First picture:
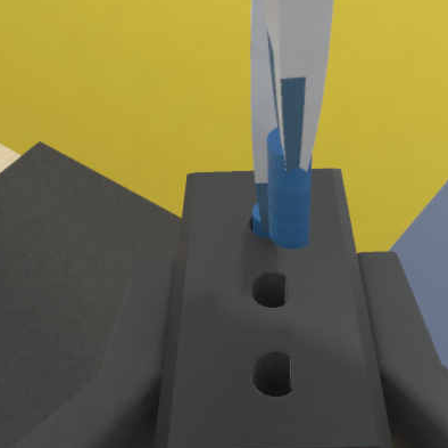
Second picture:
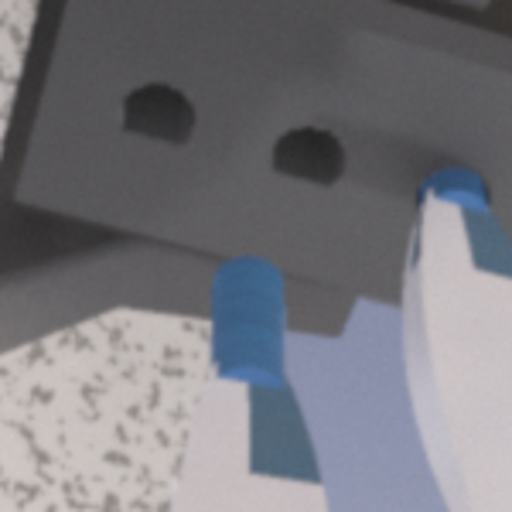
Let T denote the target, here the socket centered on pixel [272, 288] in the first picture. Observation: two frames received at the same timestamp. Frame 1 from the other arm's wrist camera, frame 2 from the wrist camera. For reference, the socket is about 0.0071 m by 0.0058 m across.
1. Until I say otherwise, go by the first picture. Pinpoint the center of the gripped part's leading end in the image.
x=292, y=232
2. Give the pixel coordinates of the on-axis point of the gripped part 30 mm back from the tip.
x=294, y=26
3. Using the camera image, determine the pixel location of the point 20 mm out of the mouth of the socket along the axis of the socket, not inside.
x=270, y=200
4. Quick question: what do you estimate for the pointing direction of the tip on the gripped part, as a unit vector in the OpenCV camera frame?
[0.02, 0.74, 0.67]
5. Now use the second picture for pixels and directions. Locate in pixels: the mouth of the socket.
x=307, y=160
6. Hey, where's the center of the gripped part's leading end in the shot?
x=248, y=283
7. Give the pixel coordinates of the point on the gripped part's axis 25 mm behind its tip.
x=246, y=473
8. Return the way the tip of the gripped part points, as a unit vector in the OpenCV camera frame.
[0.00, -0.64, 0.77]
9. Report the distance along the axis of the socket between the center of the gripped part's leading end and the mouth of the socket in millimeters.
18.7 mm
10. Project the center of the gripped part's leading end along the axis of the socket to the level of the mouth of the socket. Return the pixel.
x=249, y=170
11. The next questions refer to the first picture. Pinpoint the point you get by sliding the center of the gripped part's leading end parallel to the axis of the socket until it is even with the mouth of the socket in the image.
x=290, y=314
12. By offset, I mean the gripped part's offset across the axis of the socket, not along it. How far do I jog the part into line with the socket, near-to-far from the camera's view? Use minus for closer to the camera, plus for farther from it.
+4.9 mm
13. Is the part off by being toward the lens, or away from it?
Toward the lens, 4.9 mm.
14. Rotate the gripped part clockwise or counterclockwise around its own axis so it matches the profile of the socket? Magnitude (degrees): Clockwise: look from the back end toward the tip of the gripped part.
clockwise, 5°
